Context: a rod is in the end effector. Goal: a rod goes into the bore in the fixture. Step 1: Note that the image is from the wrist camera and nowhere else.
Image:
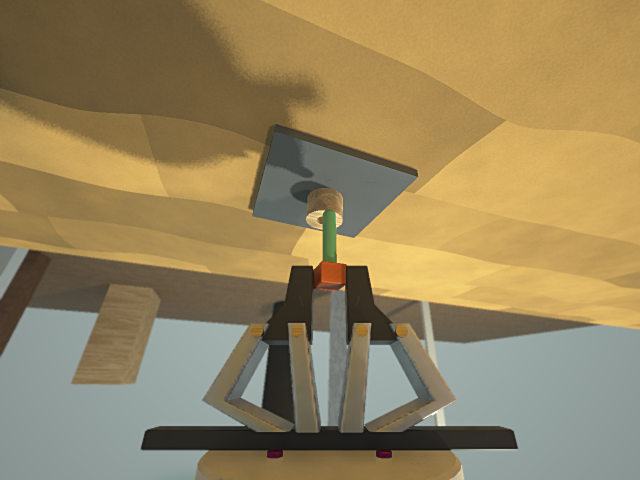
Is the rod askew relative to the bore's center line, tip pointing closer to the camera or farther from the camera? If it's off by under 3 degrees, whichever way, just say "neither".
neither
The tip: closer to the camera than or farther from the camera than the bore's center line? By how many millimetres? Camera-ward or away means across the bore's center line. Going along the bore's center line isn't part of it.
13.5 mm closer
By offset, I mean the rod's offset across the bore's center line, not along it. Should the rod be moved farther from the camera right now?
Yes
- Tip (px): [329, 210]
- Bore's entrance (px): [324, 220]
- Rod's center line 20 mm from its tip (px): [329, 246]
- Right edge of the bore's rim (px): [332, 220]
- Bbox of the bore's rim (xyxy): [316, 216, 332, 224]
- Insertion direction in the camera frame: [0.03, -0.89, 0.45]
